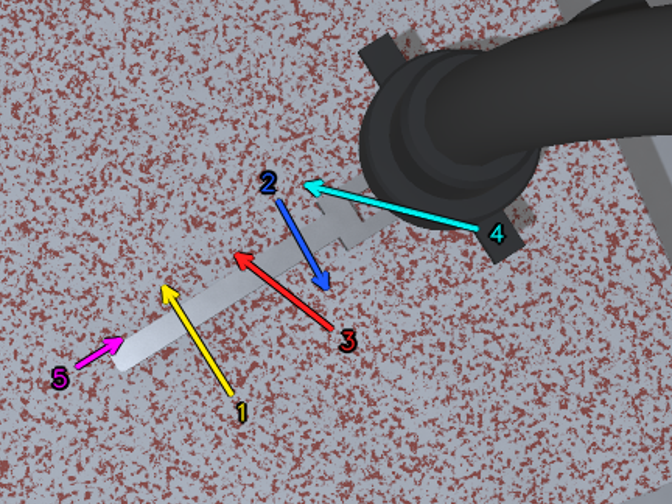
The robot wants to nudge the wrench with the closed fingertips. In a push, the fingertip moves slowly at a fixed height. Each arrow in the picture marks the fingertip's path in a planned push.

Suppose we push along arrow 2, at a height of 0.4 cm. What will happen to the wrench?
It slides, and turns clockwise by about 25° (seen from above).
